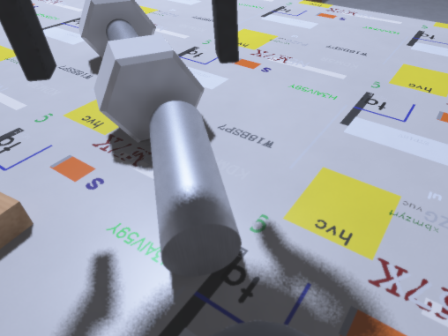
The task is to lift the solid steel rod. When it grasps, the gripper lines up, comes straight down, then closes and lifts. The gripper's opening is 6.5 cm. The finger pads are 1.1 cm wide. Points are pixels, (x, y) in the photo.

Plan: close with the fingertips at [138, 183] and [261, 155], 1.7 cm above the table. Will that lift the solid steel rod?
Yes.
